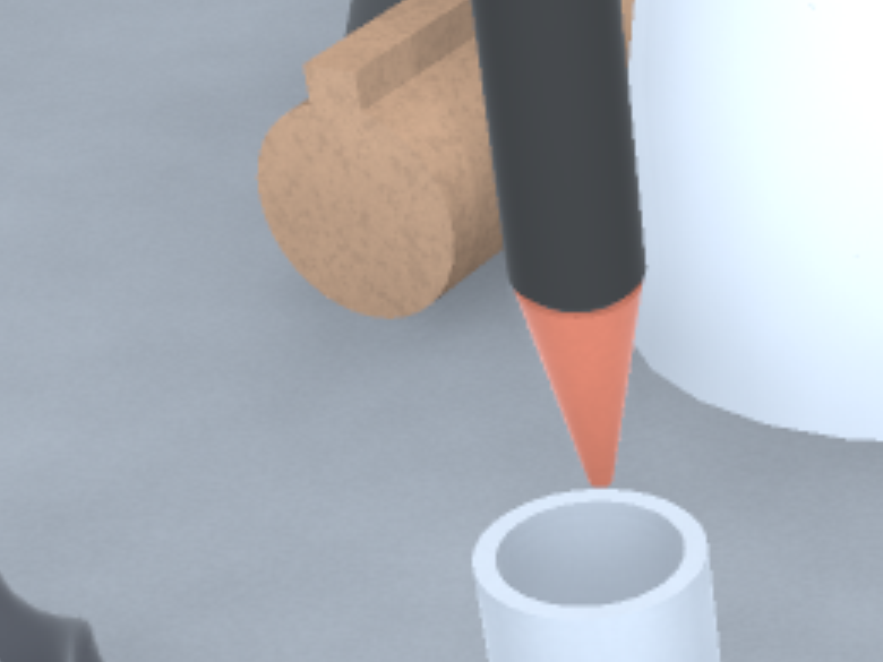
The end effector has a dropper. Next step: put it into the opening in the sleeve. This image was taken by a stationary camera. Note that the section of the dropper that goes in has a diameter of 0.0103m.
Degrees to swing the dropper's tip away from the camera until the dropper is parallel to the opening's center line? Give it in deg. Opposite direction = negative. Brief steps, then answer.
If it were straight, the dropper would be seen about 58° from end-on
It's seen about 51° from end-on
Its tail end leans 58 - 51 = 7° closer to the camera, so its tip points farther from the camera
Answer: -7

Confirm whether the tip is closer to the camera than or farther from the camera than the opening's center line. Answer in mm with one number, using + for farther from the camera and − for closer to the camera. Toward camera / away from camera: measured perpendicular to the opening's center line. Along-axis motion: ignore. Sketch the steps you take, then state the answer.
Tip at [600, 479], opening at [590, 552]
Gap along the axis ≈ 2.8 mm
Pushed straight in, it lands at [604, 508]
Its miss has a component of 42.9 px farther from the camera
Scale that way ≈ 6.62 px/mm
Offset = 42.9 / 6.62 = 6.5 mm
Answer: +6.5

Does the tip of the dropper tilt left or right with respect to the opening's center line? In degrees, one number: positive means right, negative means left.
-1

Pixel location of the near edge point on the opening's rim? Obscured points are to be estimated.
[597, 605]

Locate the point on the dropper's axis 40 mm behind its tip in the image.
[552, 56]

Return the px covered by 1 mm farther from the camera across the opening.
6.7

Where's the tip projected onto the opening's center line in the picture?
[586, 524]

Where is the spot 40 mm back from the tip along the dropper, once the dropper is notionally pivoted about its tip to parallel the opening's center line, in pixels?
[539, 25]
